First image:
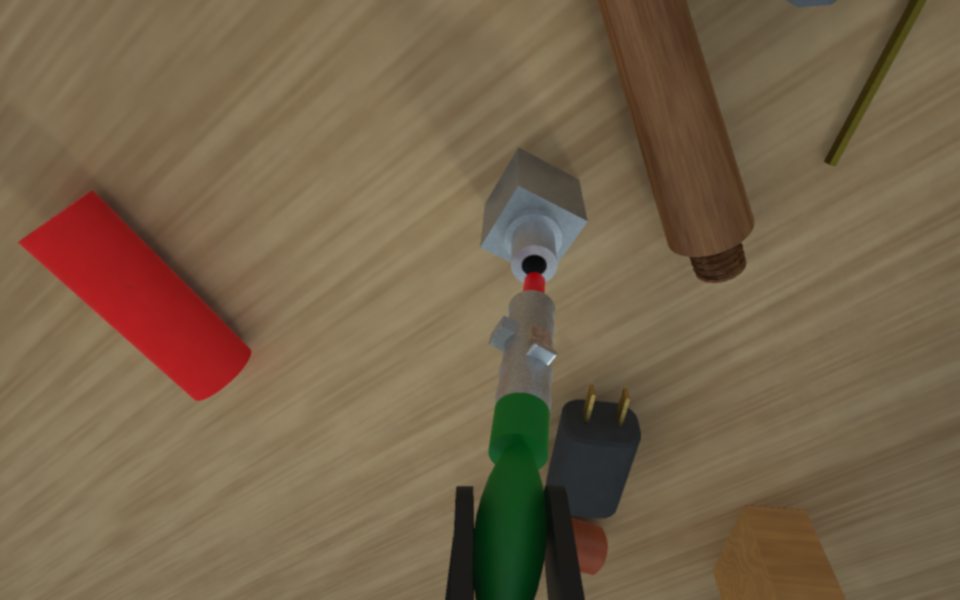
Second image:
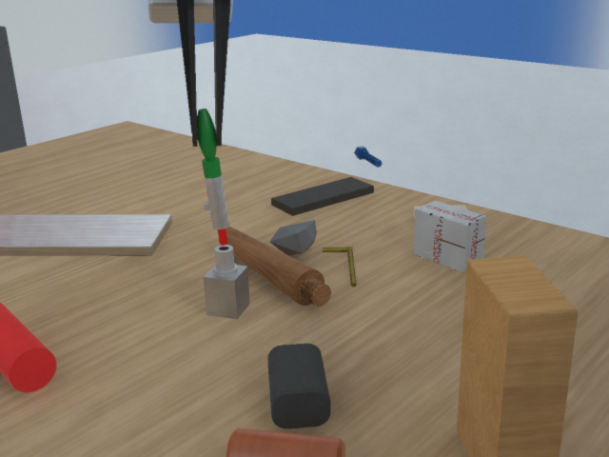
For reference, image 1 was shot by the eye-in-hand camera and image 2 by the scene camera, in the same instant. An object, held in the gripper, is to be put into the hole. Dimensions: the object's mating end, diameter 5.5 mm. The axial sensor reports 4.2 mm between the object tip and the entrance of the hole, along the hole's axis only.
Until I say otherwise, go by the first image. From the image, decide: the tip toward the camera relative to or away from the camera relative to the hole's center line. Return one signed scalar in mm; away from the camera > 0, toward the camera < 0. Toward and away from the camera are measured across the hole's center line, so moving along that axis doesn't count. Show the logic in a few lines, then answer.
The first image: tip at [534, 280], hole at [534, 265]
The second image: tip at [223, 243], hole at [223, 248]
Let g be the gap along the axis, d the offset away from the first image's camera, and s the offset to the right in the first image
s ≈ 0.0 mm
In the first image it looks 3.9 mm out along the axis: 0.53 g + 0.85 d = 3.9
In the second image it looks 3.0 mm out along the axis: 0.91 g - 0.4 d + 0.05 s = 3.0
Solving: g = 4.2 mm, d = 2.0 mm
Answer: 2.0
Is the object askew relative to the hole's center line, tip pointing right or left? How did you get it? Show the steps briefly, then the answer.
Tip at [534, 280]
50 mm back along its center line: [520, 426]
If it were straight, that would be at [540, 427]
The difference has a component of 20.0 px left
At about 5.37 px/mm, that's 20.0 / 5.37 = 3.7 mm
Its back end leans asin(3.7 / 50) = 4° that way, so its tip points right
Answer: Right
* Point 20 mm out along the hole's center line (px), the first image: [535, 311]
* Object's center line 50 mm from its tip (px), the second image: [212, 169]
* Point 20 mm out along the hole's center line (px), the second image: [221, 219]
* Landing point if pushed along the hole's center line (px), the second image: [224, 249]
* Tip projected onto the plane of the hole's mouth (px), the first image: [534, 272]
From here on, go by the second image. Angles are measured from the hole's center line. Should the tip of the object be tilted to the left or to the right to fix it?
The tip should be tilted to the left.
